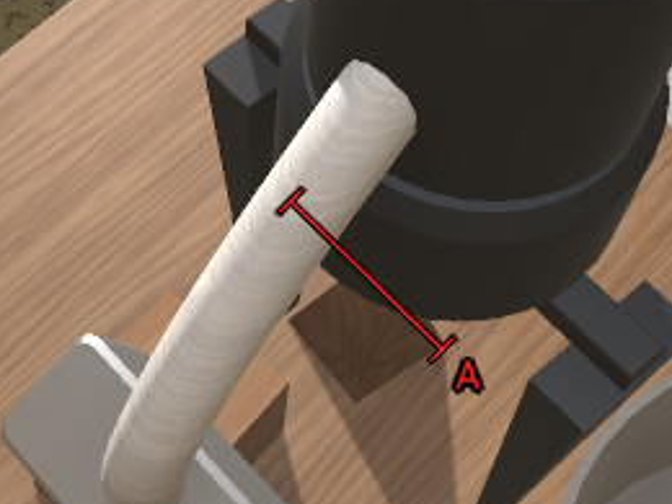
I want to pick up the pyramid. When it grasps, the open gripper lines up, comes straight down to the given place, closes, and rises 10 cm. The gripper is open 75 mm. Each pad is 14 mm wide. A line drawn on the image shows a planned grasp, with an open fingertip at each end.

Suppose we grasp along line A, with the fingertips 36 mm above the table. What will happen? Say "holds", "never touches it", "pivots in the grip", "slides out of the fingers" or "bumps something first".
holds
